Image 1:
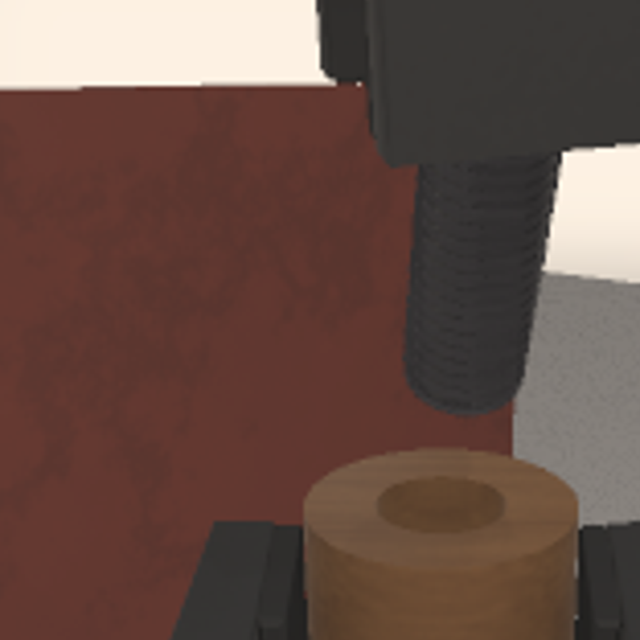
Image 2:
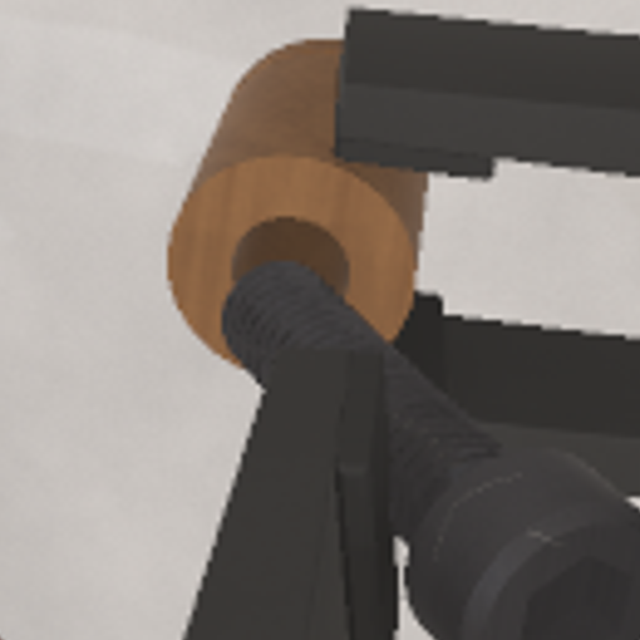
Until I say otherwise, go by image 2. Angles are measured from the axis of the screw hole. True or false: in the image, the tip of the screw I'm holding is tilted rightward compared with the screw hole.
False
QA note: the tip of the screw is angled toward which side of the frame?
Left
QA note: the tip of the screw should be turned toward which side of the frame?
Right
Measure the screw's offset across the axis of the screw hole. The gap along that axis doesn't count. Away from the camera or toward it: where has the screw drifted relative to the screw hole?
Toward it
